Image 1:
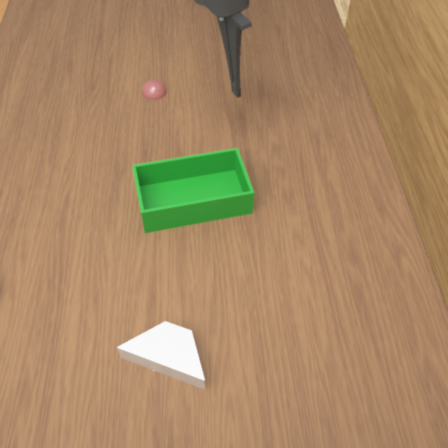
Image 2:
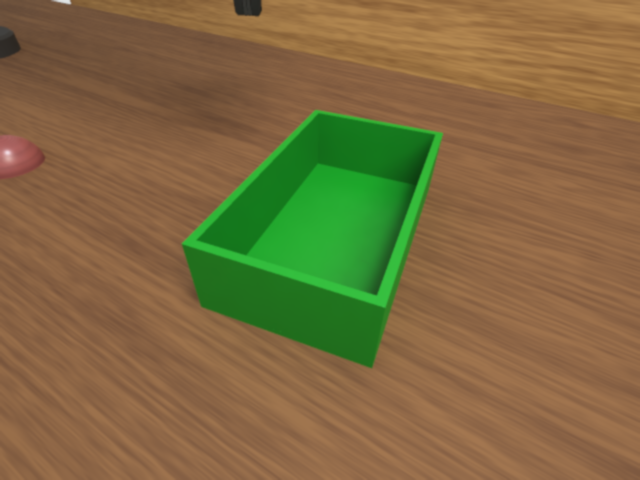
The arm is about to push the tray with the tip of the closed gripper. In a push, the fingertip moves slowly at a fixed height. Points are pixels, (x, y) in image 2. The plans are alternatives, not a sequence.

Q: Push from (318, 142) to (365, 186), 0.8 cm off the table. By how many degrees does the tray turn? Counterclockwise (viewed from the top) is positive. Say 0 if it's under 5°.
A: -13

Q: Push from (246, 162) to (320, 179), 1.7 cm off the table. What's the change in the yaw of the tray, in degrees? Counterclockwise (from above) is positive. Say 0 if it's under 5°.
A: -15

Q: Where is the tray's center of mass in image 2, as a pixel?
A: (336, 217)

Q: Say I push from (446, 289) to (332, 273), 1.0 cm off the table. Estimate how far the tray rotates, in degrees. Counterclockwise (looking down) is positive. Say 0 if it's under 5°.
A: -24

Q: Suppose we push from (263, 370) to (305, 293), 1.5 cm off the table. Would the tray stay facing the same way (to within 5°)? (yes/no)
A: yes

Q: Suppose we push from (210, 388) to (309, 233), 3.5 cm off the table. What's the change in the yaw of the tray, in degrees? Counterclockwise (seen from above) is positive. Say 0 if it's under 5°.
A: 0

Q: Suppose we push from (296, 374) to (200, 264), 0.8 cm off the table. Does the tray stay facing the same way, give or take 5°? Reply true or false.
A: false

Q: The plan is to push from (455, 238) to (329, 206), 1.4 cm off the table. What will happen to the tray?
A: It slides, and turns counterclockwise by about 10° (seen from above).

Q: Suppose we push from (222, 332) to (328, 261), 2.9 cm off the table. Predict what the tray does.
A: It slides, and turns counterclockwise by about 10° (seen from above).

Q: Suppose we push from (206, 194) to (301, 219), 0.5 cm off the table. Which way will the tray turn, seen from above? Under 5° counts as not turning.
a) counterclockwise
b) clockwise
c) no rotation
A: c

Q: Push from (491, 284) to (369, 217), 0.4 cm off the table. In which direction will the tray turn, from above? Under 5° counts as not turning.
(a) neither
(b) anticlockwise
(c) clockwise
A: b

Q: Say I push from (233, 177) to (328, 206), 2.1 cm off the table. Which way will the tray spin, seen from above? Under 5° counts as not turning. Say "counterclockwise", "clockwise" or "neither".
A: neither
